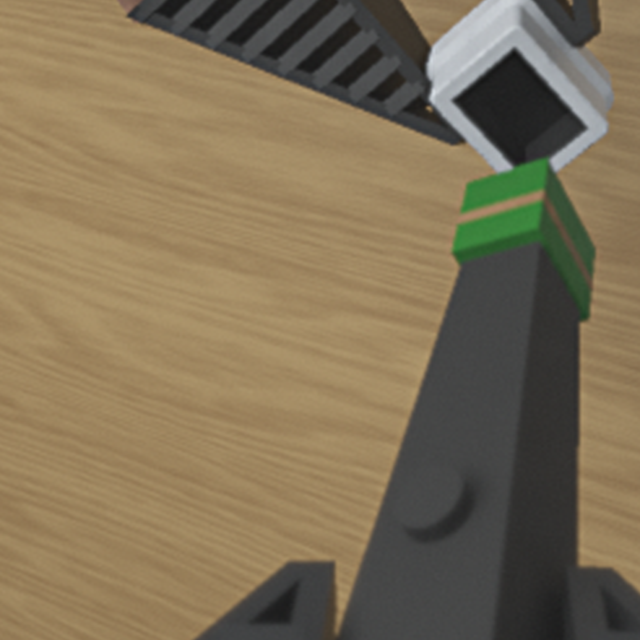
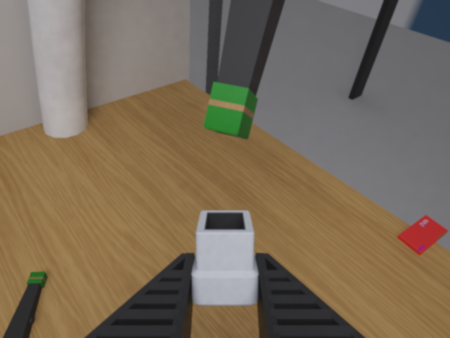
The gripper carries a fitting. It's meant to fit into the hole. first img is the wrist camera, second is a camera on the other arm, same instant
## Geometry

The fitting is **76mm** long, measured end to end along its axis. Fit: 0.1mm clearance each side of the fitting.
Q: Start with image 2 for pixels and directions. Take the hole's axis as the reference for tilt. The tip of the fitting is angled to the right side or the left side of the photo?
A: It is angled to the left side.
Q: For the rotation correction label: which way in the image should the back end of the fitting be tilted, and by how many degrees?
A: Left, 13°
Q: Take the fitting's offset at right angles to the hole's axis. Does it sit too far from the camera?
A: Yes.
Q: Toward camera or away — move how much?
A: 4 mm toward the camera.
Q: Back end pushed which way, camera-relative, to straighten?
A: Toward the camera.
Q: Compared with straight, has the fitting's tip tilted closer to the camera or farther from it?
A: Closer to the camera.
